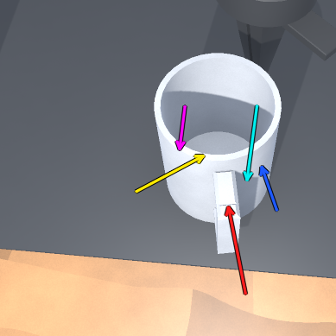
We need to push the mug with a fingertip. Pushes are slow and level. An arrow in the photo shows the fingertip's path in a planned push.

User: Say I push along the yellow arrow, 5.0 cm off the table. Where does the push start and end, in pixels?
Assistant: From [136, 191] to [203, 156]

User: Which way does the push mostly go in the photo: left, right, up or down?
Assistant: right

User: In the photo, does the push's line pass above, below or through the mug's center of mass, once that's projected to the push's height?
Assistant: Through it

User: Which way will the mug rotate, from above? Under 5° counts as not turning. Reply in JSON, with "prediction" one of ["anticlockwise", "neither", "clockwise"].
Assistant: {"prediction": "neither"}
